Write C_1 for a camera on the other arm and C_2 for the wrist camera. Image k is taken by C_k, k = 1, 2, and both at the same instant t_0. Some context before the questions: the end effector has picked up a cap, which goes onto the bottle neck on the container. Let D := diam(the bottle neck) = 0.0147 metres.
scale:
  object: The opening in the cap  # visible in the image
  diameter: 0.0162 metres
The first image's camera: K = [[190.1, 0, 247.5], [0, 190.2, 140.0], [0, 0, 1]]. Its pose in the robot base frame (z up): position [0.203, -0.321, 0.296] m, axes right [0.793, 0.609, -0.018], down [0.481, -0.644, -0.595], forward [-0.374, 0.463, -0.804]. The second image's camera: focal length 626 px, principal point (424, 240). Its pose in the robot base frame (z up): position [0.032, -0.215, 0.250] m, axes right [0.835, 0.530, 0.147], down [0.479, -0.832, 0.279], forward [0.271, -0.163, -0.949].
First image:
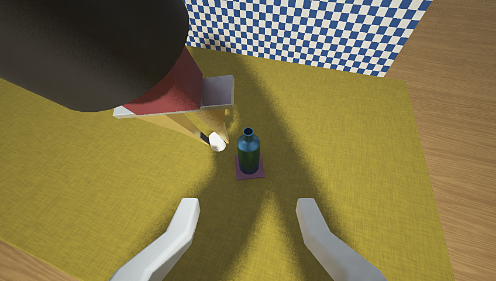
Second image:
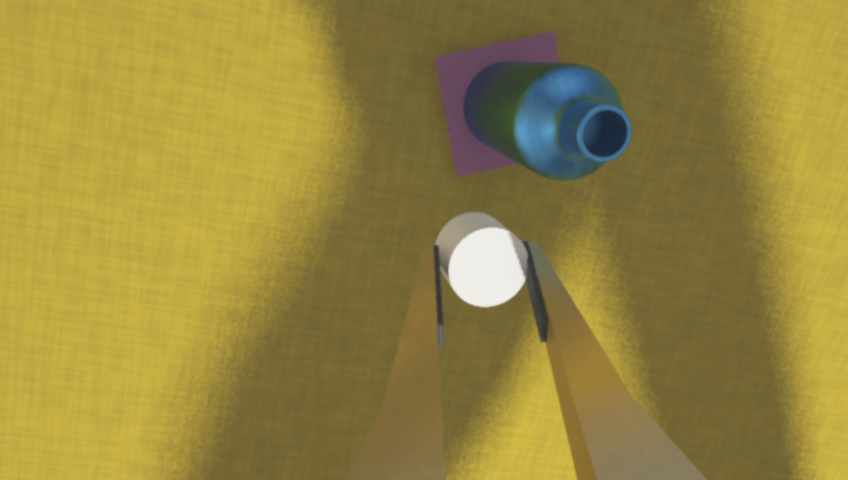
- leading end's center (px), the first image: (218, 145)
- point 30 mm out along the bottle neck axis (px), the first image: (247, 115)
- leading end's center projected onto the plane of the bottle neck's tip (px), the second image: (468, 244)
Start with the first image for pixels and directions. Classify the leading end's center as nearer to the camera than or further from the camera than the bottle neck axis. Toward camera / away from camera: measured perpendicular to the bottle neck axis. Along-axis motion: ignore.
nearer
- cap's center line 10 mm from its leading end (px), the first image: (217, 140)
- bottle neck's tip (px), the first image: (248, 131)
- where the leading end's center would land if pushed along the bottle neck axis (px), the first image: (218, 146)
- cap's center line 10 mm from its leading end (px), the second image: (482, 260)
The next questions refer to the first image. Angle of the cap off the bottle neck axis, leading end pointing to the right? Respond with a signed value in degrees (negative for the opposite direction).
-2
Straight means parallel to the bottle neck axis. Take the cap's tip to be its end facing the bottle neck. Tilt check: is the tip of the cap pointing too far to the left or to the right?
left
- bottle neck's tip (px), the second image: (605, 133)
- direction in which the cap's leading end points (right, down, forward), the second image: [-0.19, -0.27, 0.94]
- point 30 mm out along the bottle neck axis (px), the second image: (665, 150)
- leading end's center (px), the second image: (471, 248)
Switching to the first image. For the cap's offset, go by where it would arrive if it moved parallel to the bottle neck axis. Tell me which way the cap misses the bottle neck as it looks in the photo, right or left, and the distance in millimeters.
Left, 40.7 millimeters
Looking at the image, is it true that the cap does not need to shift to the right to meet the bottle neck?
No
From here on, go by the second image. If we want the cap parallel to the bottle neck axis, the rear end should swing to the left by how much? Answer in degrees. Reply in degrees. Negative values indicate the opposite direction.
2
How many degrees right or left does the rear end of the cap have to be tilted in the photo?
2° left.
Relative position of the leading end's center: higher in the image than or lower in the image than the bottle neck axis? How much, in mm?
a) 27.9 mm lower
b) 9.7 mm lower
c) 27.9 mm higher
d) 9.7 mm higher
a
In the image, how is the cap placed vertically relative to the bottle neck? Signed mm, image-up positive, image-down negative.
-27.9 mm
